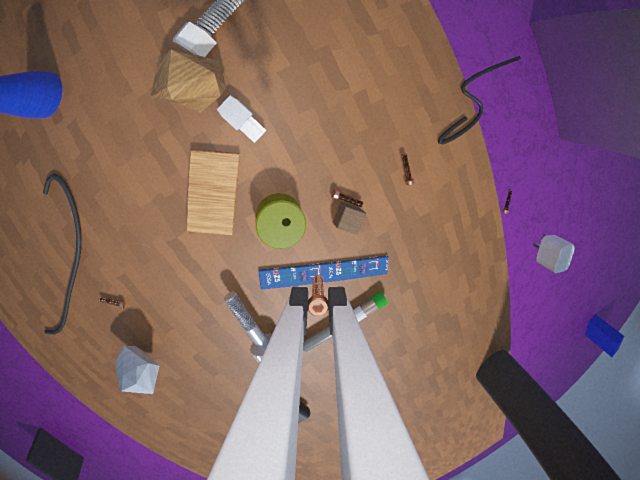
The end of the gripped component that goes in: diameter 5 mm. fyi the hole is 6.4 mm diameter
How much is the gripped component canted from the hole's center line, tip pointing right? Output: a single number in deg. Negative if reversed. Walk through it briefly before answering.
Tip at (318, 279)
20 mm back along its center line: (318, 300)
If it were straight, that would be at (328, 305)
The difference has a component of 8.2 px left
At about 2.6 px/mm, that's 8.2 / 2.6 = 3.2 mm
Its back end leans asin(3.2 / 20) = 9° that way, so its tip points right
Answer: 9
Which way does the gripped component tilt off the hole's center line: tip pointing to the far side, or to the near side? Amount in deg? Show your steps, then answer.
Tip at (318, 279)
20 mm back along its center line: (318, 300)
If it were straight, that would be at (328, 305)
The difference has a component of 7.1 px to the near side
At about 2.06 px/mm, that's 7.1 / 2.06 = 3.4 mm
Its back end leans asin(3.4 / 20) = 10° that way, so its tip points to the far side
Answer: far side, 10°
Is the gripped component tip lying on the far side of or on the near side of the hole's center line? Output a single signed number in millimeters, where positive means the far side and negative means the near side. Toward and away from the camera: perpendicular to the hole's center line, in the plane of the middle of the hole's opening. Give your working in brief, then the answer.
Tip at (318, 279), hole at (286, 222)
Gap along the axis ≈ 79.7 mm
Pushed straight in, it lands at (295, 222)
Its miss has a component of 2.9 px to the far side
Scale that way ≈ 1.35 px/mm
Offset = 2.9 / 1.35 = 2.1 mm
Answer: 2.1
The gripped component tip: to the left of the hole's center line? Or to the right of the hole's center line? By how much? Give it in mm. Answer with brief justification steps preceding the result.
Tip at (318, 279), hole at (286, 222)
Gap along the axis ≈ 79.7 mm
Pushed straight in, it lands at (295, 222)
Its miss has a component of 8.3 px right
Scale that way ≈ 1.44 px/mm
Offset = 8.3 / 1.44 = 5.8 mm
Answer: right, 5.8 mm
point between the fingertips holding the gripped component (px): (318, 294)
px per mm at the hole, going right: 1.4
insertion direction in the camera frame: [-0.20, -0.35, 0.91]
